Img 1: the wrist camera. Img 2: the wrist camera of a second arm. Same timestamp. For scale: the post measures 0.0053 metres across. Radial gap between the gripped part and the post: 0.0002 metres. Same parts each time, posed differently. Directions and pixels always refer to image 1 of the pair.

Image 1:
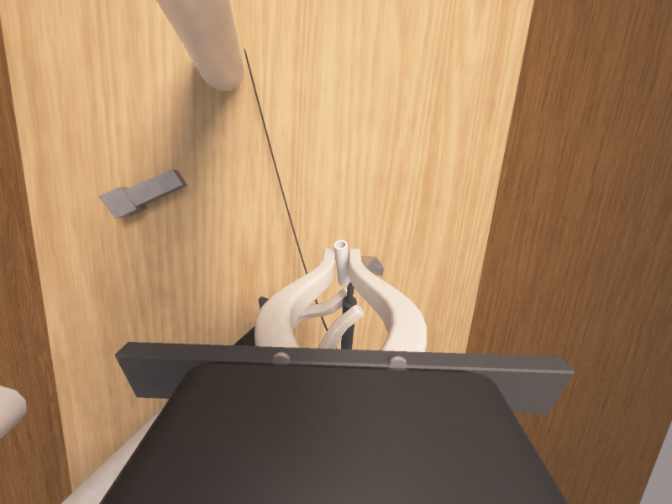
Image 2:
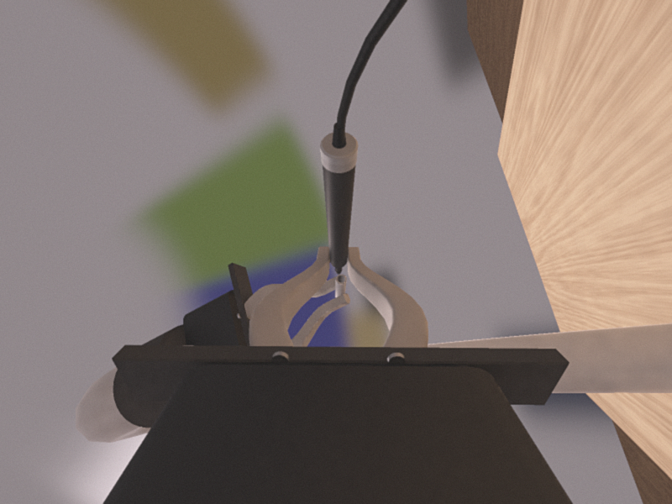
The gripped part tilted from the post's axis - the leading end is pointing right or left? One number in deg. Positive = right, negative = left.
+4
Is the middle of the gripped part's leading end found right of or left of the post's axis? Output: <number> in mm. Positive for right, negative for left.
-5.1
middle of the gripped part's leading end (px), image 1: (343, 281)

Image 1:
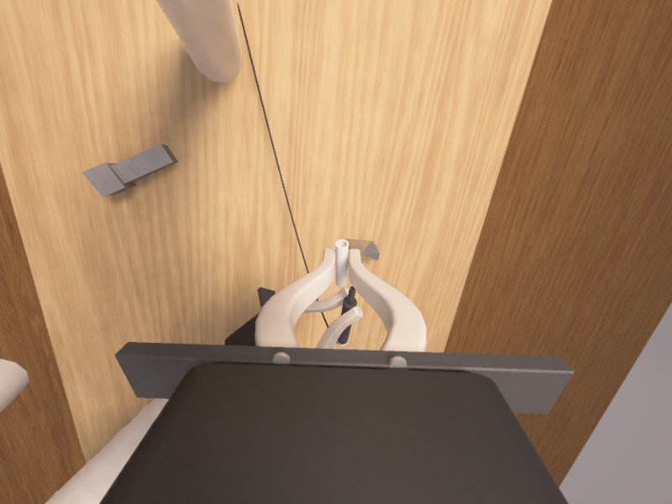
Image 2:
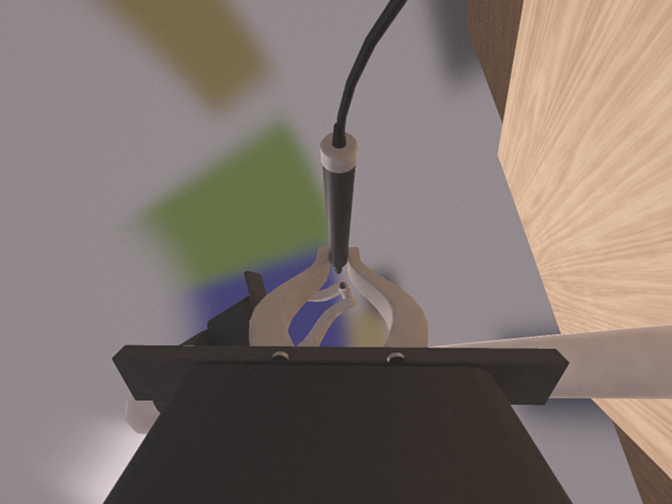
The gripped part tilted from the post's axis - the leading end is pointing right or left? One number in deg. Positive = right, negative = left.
+4
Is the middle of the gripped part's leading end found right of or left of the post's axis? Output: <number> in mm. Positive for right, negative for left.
-8.8
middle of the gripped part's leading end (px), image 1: (341, 282)

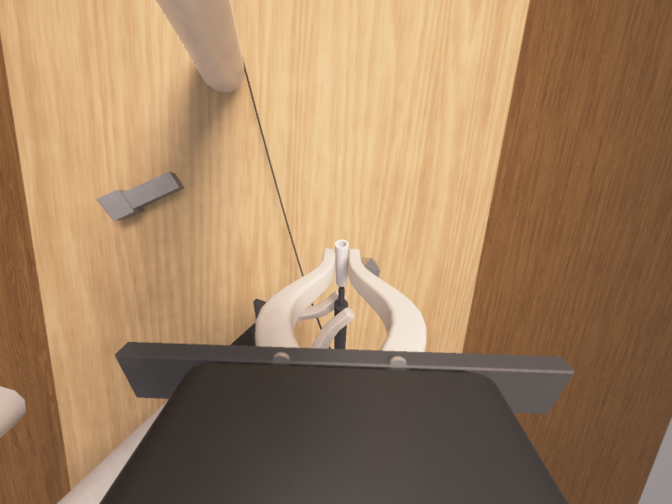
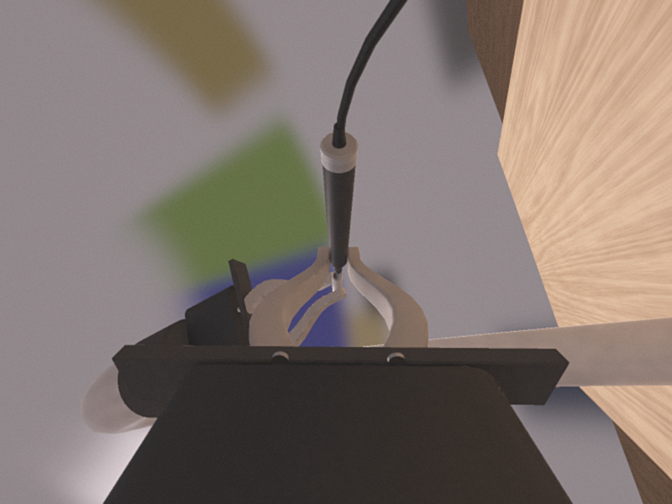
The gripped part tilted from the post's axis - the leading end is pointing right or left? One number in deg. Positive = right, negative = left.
+1
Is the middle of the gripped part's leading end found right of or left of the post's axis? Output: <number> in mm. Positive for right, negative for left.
-0.1
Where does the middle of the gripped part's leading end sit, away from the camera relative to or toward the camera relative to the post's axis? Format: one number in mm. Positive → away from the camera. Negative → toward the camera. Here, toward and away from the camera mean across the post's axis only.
-1.4
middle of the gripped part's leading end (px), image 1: (341, 282)
